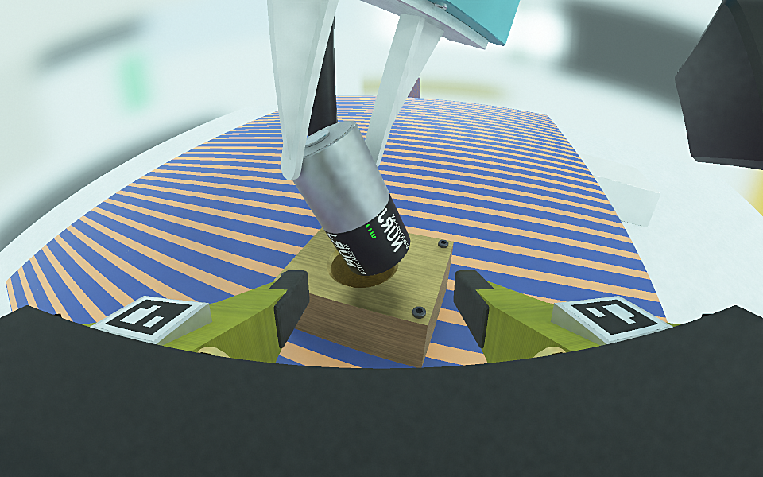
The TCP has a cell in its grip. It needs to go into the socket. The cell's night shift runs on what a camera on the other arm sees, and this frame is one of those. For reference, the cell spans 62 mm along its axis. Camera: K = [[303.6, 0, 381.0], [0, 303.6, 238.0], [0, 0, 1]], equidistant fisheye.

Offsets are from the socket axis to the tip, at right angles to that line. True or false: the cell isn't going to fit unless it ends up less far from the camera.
False
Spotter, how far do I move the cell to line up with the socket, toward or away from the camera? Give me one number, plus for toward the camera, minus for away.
-9.6 mm
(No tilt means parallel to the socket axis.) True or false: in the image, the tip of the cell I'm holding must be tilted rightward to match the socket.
False
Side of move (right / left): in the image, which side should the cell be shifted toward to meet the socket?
Left
